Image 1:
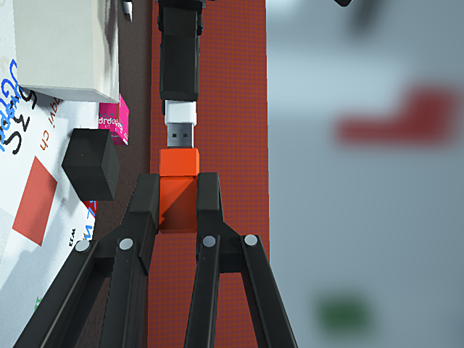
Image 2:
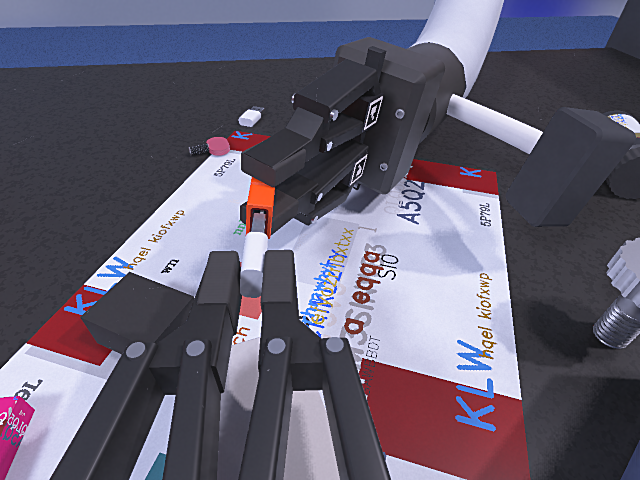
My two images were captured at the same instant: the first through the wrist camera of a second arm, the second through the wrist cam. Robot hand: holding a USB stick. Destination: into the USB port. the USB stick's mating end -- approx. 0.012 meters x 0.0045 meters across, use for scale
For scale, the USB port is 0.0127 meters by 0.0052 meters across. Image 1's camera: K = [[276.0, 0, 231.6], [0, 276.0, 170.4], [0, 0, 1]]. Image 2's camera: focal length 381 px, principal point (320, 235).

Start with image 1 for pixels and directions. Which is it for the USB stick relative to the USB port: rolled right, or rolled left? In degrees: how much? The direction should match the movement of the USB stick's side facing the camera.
0°

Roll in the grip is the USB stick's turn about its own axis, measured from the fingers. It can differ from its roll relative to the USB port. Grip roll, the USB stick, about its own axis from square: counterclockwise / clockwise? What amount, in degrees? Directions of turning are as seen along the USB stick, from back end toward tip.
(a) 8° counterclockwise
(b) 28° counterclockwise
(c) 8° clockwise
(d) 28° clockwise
c
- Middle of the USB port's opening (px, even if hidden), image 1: (180, 151)
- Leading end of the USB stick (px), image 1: (180, 148)
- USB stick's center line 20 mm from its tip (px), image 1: (180, 109)
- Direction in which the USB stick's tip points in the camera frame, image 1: [0.03, 0.98, -0.20]
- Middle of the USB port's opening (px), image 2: (258, 222)
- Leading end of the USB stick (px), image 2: (259, 224)
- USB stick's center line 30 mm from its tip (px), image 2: (251, 283)
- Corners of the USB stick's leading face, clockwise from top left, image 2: (253, 212), (265, 213), (264, 236), (252, 235)
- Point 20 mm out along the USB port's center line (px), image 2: (254, 258)
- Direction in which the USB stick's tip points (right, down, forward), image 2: [-0.04, -0.67, 0.74]
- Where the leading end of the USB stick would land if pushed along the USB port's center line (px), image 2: (259, 222)
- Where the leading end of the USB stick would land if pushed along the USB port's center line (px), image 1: (180, 151)
